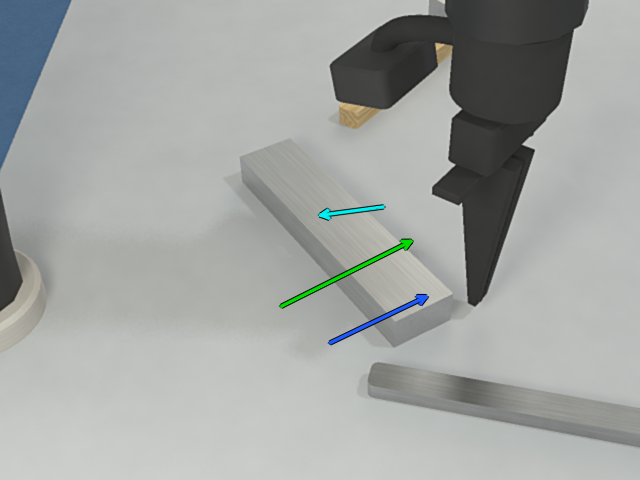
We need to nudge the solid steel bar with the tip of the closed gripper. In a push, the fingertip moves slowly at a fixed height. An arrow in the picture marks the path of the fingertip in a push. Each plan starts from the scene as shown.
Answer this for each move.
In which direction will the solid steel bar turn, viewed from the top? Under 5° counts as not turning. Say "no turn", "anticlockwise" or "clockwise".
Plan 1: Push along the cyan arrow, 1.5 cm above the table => anticlockwise
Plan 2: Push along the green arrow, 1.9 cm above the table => anticlockwise
